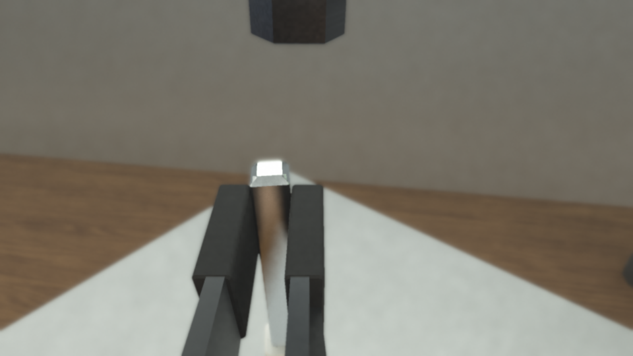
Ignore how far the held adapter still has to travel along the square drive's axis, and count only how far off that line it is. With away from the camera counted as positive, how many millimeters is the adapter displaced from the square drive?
2 mm
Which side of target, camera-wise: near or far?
Far.
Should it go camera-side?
Yes.
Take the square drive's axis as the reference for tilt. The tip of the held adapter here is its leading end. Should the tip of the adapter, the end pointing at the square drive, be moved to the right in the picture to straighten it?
Yes
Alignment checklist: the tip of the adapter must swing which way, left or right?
right
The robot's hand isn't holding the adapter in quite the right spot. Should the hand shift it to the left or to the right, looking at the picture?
It should shift it to the left.
